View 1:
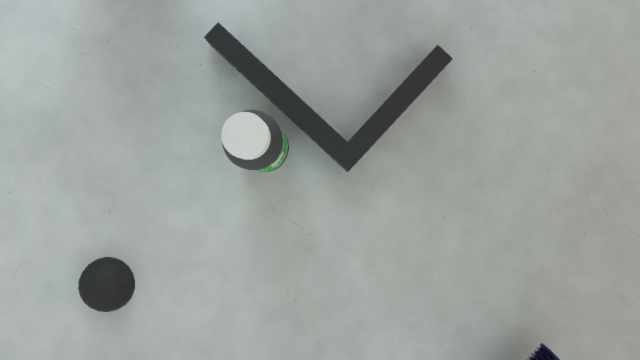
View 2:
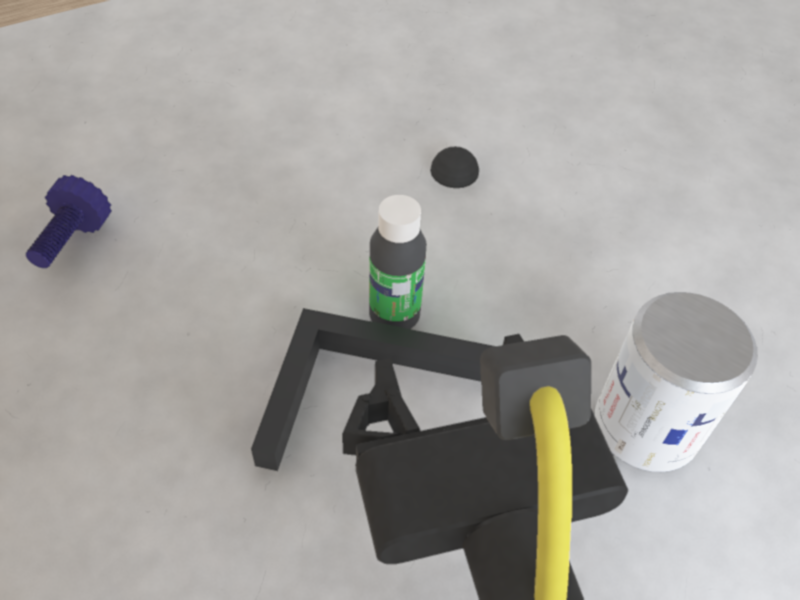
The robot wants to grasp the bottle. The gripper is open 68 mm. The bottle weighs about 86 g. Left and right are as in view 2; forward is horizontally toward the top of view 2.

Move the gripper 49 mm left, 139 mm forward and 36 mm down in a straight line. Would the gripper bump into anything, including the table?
Yes.
